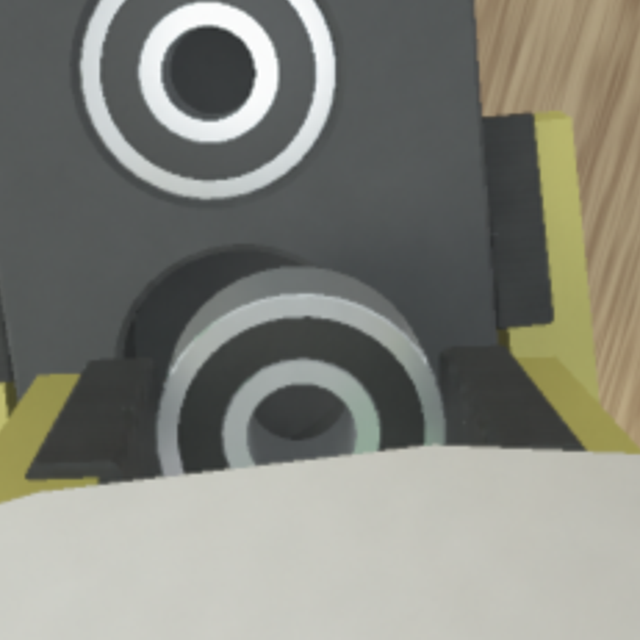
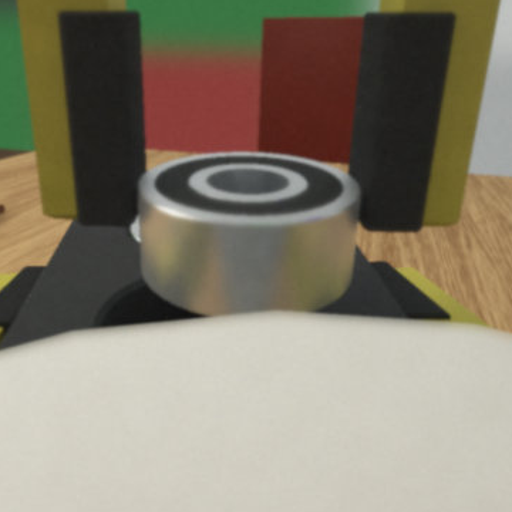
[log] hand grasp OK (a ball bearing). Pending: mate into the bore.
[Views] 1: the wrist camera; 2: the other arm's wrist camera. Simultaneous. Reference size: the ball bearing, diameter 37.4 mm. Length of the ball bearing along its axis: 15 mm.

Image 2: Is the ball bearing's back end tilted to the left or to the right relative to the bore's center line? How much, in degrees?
0°

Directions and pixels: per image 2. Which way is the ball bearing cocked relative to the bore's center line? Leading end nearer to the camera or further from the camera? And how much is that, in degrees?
0°
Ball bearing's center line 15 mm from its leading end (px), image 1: (301, 435)

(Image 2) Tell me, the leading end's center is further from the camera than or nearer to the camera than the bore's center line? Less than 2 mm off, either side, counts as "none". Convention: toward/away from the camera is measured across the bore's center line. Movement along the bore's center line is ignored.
none

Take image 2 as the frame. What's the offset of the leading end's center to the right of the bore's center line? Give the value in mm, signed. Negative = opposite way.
+8.0
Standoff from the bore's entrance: 12.0 mm
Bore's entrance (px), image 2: (201, 318)
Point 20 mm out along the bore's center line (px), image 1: (240, 420)
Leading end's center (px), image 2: (245, 261)
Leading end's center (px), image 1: (297, 393)
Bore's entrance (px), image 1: (244, 371)
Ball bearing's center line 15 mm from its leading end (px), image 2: (247, 182)
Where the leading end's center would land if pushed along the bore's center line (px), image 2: (243, 318)
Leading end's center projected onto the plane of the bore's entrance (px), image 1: (295, 366)

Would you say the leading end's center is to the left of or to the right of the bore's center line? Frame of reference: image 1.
Right

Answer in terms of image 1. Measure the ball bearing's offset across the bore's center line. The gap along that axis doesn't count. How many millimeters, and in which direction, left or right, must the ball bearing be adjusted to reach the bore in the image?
8.0 mm, left
